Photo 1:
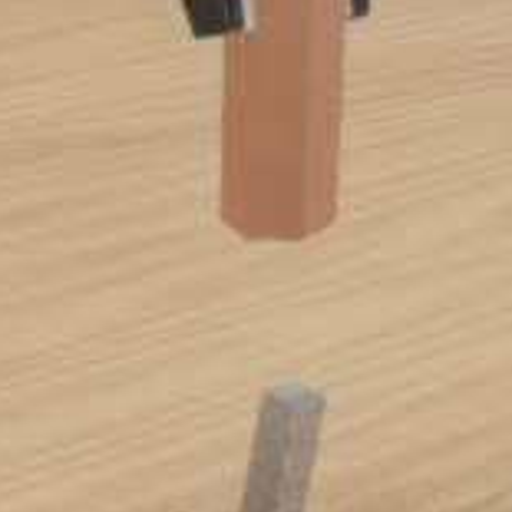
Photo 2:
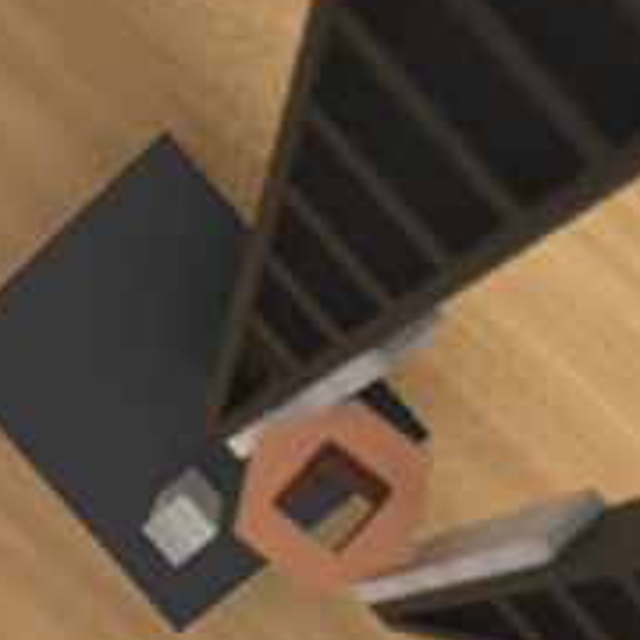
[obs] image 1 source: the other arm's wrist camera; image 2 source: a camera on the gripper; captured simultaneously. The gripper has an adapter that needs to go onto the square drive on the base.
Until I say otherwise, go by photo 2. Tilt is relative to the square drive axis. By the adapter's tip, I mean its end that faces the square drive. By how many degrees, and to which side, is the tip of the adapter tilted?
3° to the right

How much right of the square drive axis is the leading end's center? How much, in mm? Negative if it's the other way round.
15.7

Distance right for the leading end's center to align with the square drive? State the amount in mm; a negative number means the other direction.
-15.7

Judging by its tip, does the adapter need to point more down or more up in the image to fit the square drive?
up

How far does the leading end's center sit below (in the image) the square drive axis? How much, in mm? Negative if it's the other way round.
-5.0

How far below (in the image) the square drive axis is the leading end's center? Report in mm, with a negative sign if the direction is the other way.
-5.0

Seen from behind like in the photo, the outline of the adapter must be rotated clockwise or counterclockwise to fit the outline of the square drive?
clockwise

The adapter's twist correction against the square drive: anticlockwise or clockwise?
The twist correction is clockwise.

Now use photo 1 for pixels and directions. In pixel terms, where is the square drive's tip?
(295, 393)

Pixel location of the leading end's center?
(277, 222)

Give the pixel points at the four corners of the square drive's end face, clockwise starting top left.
(261, 388), (294, 380), (329, 397), (295, 406)

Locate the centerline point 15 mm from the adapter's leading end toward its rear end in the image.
(281, 116)

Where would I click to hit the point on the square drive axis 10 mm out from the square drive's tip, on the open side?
(308, 323)

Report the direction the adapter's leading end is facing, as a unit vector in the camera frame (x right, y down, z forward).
[0.07, 0.86, 0.50]

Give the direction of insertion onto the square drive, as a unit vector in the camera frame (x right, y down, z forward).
[-0.08, 0.88, 0.48]

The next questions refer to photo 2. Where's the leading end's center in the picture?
(326, 511)

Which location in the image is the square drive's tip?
(179, 530)

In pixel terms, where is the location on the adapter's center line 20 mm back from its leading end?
(328, 506)

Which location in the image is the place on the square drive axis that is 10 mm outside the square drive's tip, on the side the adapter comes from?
(176, 541)

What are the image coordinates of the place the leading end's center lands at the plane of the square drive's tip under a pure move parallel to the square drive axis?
(319, 493)

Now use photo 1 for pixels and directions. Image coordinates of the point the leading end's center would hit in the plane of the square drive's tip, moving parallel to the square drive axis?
(255, 344)

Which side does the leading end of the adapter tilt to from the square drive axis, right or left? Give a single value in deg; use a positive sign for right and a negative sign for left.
8

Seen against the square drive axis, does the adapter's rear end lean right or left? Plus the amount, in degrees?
8 deg left
